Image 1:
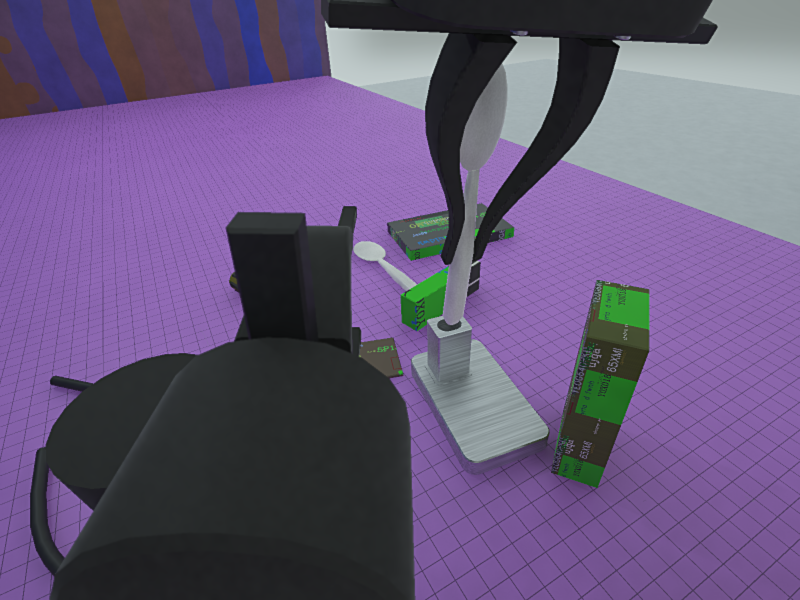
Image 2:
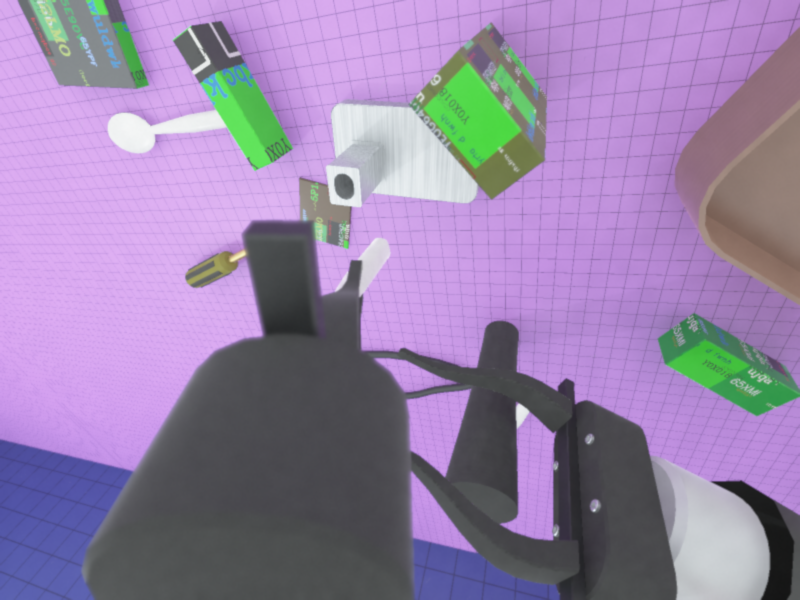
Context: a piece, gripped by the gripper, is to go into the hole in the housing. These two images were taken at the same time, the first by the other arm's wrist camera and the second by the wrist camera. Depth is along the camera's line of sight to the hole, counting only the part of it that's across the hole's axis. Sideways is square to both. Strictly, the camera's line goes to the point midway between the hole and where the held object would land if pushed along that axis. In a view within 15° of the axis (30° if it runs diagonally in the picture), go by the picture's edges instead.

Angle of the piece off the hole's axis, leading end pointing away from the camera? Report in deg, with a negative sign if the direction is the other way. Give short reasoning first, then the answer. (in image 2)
If it were straight, the piece would be seen about 36° from end-on
It's seen about 31° from end-on
Its back end leans 36 - 31 = 5° towards the camera, so its leading end points away from the camera
=> 5

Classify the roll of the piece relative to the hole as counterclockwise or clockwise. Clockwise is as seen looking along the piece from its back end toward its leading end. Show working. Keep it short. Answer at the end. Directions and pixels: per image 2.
Across its leading end, its midline runs from (381, 238) to (386, 251)
Matched to the hole, that would run from (384, 238) to (384, 251)
So it's rolled about 20° counterclockwise
=> Counterclockwise

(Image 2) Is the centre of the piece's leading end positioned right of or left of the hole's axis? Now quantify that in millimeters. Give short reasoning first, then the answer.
Leading end at (384, 245), hole at (344, 186)
Gap along the axis ≈ 30.0 mm
Pushed straight in, it lands at (400, 217)
Its miss has a component of 63.7 px right
Scale that way ≈ 1.87 px/mm
Offset = 63.7 / 1.87 = 34.1 mm
=> 34.1 mm right

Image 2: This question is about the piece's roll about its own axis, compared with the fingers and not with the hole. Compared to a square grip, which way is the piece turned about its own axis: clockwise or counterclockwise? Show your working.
Across its leading end, its midline runs from (381, 238) to (386, 251)
Square in the fingers, that would run from (384, 238) to (384, 251)
So it's rolled about 20° counterclockwise
=> Counterclockwise

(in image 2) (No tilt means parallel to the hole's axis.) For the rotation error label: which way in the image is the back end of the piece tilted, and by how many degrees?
Left, 4°

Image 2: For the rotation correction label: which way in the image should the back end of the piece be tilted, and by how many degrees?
Right, 4°
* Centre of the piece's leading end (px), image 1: (452, 321)
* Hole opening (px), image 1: (449, 324)
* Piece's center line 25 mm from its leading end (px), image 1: (458, 278)
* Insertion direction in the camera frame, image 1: [0.04, 0.81, 0.58]
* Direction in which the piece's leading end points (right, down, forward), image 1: [-0.05, 0.83, 0.55]
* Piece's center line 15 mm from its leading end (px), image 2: (373, 258)
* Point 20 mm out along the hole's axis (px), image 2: (329, 202)
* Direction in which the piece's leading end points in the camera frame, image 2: [0.28, -0.52, 0.81]
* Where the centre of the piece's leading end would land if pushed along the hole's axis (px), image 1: (450, 365)

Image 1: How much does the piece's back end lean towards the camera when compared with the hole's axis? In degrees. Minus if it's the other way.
-3

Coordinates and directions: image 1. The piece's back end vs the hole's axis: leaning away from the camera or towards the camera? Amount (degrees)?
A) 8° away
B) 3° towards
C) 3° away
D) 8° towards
C
